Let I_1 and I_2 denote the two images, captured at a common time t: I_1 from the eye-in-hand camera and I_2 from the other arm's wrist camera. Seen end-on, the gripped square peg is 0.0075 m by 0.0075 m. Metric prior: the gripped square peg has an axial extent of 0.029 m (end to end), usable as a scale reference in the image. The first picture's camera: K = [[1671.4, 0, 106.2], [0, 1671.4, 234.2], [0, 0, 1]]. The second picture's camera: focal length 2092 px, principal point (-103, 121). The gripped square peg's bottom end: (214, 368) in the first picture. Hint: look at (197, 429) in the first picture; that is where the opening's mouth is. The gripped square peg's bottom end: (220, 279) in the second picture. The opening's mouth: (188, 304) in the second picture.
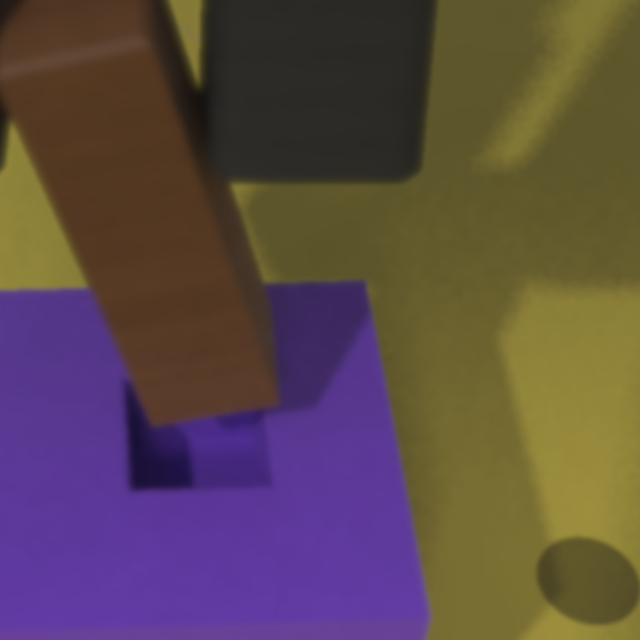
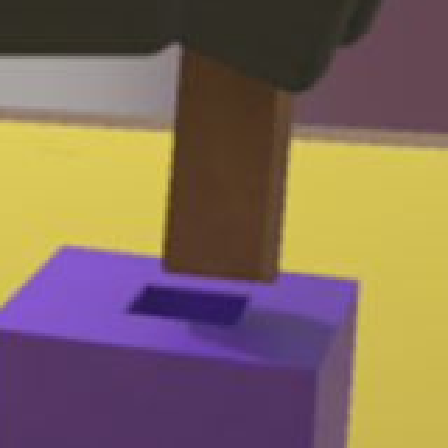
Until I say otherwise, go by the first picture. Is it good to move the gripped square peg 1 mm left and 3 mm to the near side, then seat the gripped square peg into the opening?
No. Swing the gripped square peg's top 16 degrees right and 3 degrees to the far side, pivoting on its bottom. Roll it 2 degrees counterclockwise, as seen from its top. Then make that move, and slide it straight in.
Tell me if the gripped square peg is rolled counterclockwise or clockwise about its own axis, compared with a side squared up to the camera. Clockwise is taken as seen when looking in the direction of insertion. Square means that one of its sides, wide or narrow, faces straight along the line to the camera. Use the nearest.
Clockwise
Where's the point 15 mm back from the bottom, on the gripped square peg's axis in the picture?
(148, 200)
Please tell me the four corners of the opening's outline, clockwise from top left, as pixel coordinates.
(125, 377), (259, 373), (273, 484), (131, 488)
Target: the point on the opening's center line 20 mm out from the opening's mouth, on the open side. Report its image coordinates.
(212, 187)
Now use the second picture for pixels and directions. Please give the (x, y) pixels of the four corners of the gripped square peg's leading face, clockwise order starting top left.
(167, 273), (186, 275), (271, 283), (255, 282)
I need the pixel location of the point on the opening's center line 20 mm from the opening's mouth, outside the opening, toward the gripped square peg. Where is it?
(203, 46)
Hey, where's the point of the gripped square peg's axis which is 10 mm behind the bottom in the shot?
(231, 146)
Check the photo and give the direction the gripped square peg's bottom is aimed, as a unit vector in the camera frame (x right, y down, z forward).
[-0.10, 0.99, -0.05]
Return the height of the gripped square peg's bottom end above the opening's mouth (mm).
3
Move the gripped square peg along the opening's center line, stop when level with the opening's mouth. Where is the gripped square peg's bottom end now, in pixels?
(218, 312)
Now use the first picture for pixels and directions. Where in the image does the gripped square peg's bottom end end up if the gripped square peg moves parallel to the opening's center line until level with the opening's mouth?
(212, 396)
